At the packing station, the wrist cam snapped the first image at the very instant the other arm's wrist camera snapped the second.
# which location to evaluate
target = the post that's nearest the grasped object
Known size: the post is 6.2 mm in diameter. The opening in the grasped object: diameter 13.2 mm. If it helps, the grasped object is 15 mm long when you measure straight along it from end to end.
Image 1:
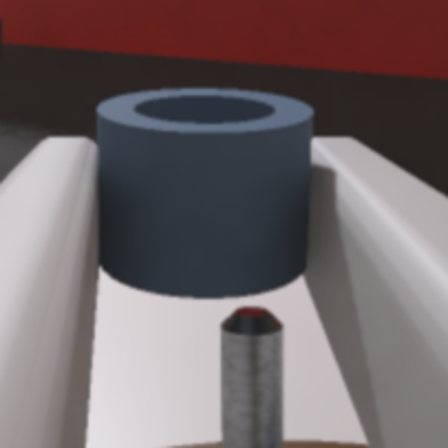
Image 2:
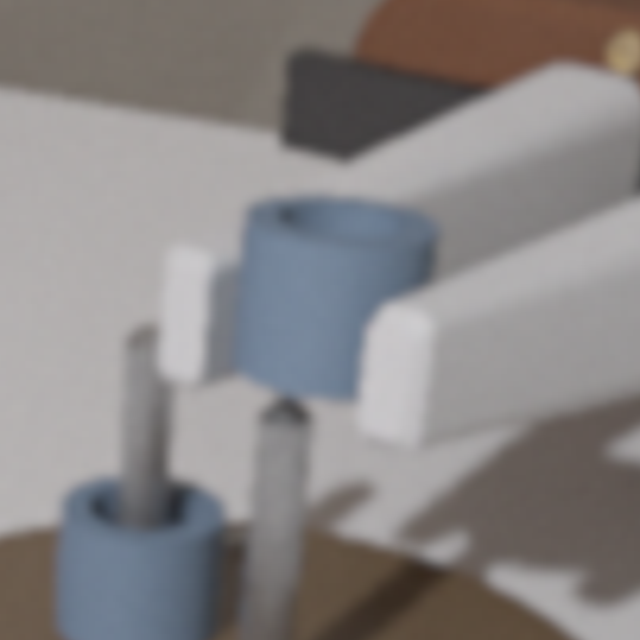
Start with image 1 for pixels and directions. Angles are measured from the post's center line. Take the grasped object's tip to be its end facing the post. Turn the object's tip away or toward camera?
toward

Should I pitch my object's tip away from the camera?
No.

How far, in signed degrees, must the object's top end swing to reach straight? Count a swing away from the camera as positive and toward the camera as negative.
+3.4°

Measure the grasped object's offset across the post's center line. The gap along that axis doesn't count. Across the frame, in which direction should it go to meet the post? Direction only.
right

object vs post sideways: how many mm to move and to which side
5 mm, right

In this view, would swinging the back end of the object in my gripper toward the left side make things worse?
No
